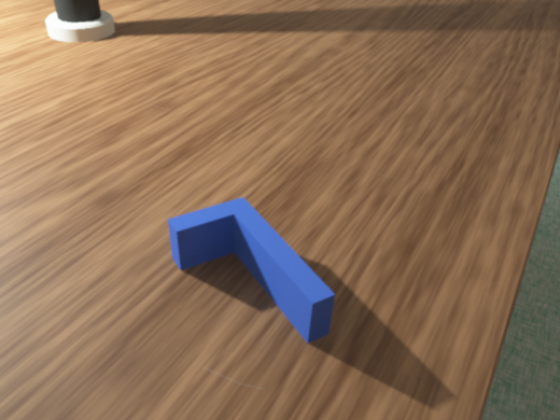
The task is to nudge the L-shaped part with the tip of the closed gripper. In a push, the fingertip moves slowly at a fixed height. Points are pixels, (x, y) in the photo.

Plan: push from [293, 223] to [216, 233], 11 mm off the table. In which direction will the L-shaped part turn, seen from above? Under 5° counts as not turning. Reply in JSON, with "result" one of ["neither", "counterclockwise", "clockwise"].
{"result": "counterclockwise"}
